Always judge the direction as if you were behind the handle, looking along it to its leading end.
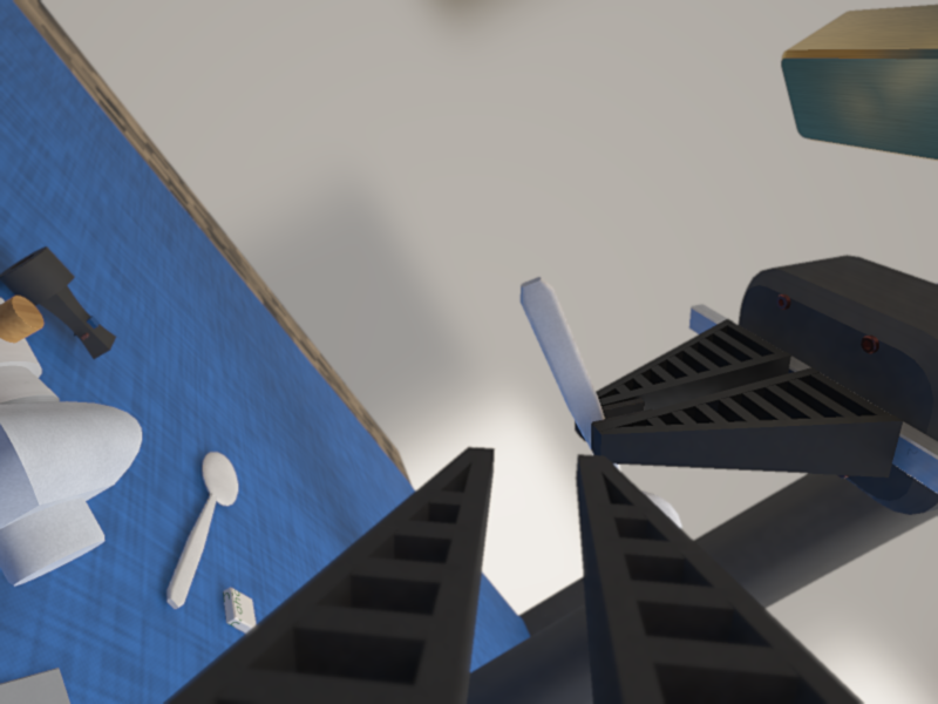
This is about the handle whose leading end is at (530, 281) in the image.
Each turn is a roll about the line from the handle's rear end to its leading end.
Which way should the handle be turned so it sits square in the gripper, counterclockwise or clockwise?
clockwise
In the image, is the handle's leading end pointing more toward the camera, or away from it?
toward
